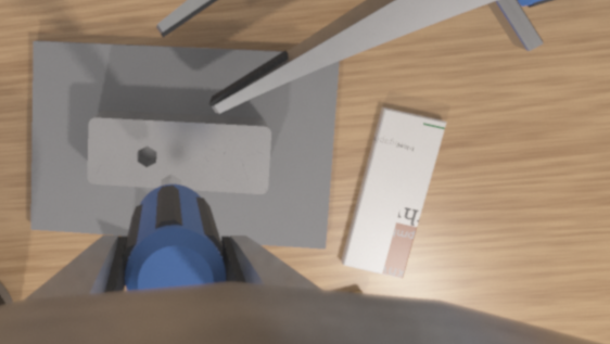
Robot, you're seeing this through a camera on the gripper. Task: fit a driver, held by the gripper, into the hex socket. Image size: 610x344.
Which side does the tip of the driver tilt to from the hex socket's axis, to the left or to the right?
Left
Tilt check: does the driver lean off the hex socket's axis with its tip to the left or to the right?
Left
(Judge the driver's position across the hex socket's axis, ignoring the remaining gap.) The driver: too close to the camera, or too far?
Too far
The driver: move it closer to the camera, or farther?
Closer
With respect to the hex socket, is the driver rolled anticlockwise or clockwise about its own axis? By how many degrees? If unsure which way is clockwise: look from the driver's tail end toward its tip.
2.4 degrees anticlockwise
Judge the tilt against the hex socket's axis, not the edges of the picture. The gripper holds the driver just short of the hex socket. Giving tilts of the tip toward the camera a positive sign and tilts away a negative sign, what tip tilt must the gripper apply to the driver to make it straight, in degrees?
+6.5°
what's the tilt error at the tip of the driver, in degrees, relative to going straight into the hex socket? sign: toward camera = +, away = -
-6.5°
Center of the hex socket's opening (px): (147, 156)
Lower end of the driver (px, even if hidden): (171, 185)
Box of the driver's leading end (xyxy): [162, 175, 179, 194]
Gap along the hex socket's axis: 22.7 mm
